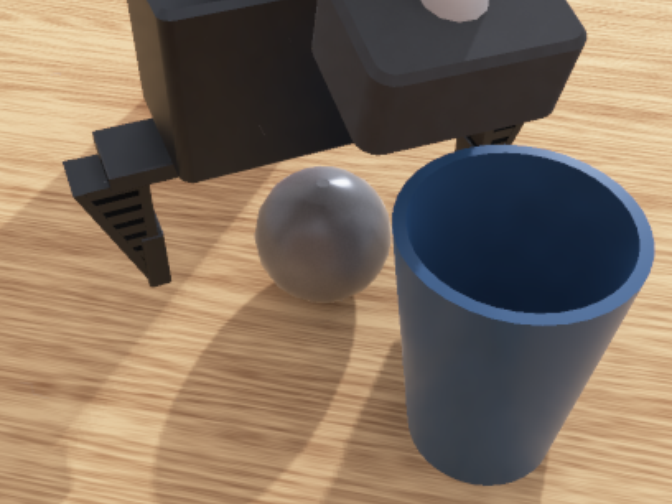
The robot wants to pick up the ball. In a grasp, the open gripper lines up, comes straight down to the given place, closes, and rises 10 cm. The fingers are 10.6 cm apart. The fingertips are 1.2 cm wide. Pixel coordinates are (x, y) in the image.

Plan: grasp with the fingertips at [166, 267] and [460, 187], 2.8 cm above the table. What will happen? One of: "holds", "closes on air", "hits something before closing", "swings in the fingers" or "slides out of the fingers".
holds
